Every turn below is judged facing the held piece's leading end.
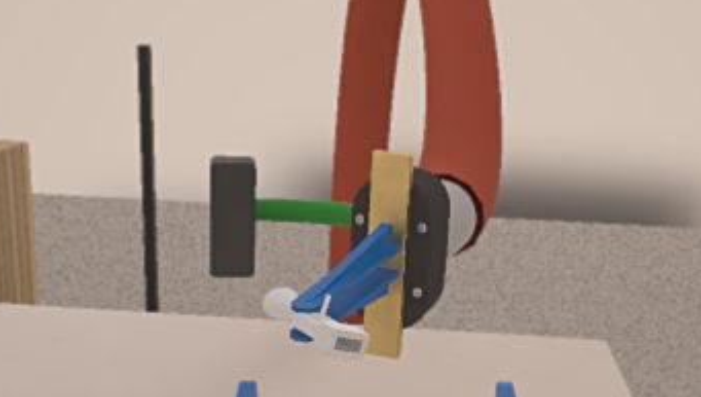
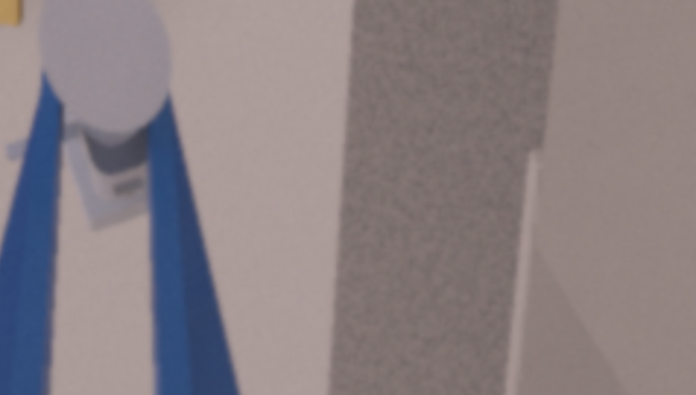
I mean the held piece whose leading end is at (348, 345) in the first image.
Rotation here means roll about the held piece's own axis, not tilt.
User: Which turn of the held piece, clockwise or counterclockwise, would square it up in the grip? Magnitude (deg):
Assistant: counterclockwise, 19°
